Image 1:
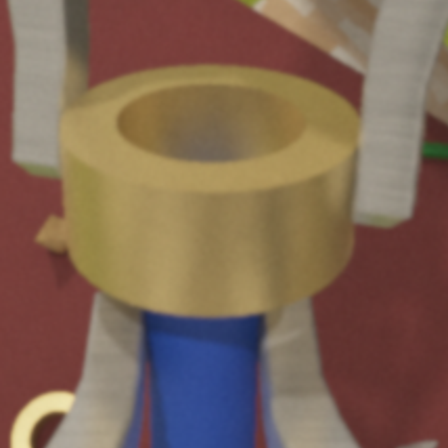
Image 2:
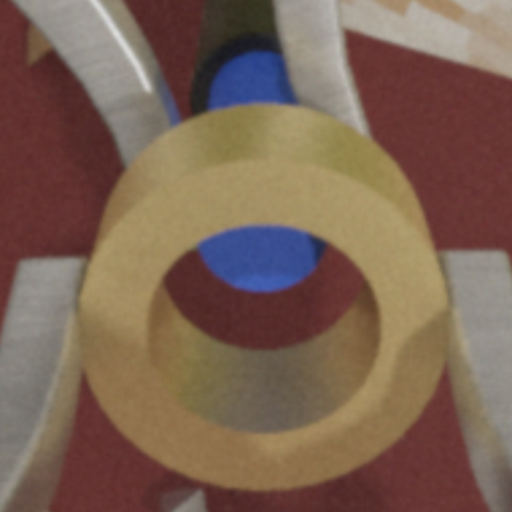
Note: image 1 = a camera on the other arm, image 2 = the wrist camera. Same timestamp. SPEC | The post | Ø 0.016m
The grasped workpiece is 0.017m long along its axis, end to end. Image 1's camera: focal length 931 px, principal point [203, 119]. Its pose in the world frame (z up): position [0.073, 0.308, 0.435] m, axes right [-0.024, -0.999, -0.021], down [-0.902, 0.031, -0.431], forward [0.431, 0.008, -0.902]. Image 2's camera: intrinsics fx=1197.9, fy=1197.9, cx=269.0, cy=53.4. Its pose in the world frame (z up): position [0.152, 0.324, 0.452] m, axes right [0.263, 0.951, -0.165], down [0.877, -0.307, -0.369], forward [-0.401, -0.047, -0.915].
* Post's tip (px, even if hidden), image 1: [203, 246]
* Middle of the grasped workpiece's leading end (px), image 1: [209, 232]
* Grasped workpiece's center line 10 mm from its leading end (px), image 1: [210, 168]
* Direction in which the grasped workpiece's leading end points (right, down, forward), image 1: [0.00, 0.91, 0.41]
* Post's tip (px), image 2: [262, 231]
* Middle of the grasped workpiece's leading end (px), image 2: [263, 258]
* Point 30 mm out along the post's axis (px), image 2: [264, 365]
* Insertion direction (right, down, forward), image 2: [-0.01, -0.29, 0.96]
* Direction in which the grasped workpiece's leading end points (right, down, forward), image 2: [-0.01, -0.29, 0.96]
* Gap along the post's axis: 0 mm
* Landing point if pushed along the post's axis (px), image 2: [263, 257]
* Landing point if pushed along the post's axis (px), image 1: [209, 233]
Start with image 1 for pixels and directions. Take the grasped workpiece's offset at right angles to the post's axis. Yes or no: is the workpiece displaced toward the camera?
No
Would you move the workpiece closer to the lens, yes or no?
Yes
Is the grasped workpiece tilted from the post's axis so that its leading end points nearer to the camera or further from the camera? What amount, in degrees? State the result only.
0°
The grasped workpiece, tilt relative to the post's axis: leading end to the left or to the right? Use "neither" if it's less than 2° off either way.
neither
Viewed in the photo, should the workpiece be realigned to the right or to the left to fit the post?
Left
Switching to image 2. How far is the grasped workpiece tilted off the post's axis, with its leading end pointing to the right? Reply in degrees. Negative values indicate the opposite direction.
0
